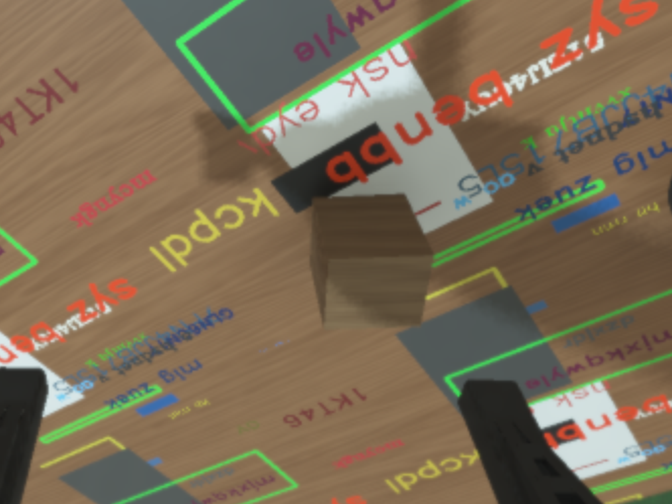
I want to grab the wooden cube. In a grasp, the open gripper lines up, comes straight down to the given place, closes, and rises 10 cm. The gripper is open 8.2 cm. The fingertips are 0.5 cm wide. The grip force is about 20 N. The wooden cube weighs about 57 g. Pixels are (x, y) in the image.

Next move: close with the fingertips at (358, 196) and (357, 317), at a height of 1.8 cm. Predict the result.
It's held firmly, and lifts cleanly.
